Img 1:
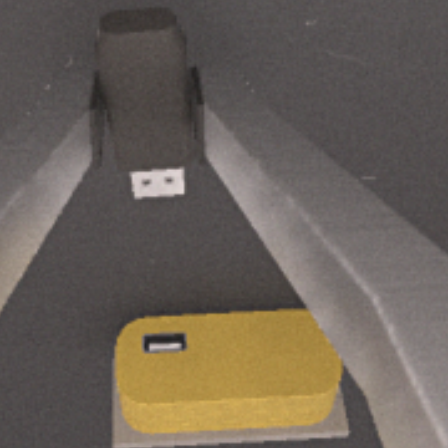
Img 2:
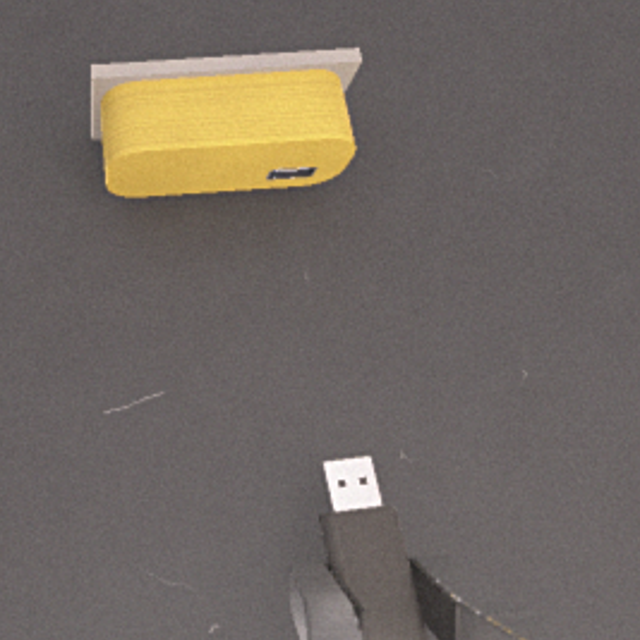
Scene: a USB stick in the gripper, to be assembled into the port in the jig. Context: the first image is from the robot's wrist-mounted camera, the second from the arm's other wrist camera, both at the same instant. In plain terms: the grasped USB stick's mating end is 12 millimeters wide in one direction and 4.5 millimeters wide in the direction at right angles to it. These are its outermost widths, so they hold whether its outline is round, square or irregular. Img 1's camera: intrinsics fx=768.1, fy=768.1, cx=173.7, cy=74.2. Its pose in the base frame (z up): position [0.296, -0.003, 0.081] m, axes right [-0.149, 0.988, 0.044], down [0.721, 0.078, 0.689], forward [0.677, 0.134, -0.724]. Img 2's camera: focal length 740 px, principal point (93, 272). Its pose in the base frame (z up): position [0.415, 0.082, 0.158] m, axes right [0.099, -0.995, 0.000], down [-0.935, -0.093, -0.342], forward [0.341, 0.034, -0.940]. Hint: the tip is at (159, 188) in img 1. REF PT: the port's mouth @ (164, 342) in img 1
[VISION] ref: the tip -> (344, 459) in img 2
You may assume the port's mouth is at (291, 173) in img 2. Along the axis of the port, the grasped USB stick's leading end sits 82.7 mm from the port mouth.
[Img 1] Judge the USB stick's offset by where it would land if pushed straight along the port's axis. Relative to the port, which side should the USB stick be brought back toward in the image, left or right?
Left
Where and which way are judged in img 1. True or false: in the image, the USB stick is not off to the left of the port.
True
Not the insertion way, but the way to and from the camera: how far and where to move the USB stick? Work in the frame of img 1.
3.5 mm farther from the camera
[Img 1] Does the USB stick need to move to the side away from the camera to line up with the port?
Yes
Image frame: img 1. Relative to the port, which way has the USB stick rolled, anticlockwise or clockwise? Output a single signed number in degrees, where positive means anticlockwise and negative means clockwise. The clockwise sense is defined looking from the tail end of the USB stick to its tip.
0.0
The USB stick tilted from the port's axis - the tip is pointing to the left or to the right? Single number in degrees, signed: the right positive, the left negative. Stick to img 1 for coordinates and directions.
2.5
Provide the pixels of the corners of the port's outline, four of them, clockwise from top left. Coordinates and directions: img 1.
(144, 335), (184, 333), (185, 349), (144, 351)
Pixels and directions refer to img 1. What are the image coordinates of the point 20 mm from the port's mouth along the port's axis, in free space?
(162, 310)
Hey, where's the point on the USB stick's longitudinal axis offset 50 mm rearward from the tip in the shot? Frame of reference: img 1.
(138, 30)
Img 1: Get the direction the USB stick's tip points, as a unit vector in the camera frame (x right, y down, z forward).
[0.07, 0.72, 0.69]
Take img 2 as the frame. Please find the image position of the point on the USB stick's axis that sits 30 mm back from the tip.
(374, 588)
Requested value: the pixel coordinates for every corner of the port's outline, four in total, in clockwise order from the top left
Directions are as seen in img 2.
(272, 170), (315, 167), (310, 176), (267, 178)
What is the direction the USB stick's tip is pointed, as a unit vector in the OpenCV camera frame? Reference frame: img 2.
[-0.12, -0.93, 0.34]
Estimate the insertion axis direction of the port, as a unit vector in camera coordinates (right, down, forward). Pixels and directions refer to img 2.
[-0.08, -0.94, 0.34]
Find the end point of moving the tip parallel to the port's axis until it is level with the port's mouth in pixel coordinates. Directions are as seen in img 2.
(289, 168)
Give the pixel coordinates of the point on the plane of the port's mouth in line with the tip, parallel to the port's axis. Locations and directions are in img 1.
(169, 352)
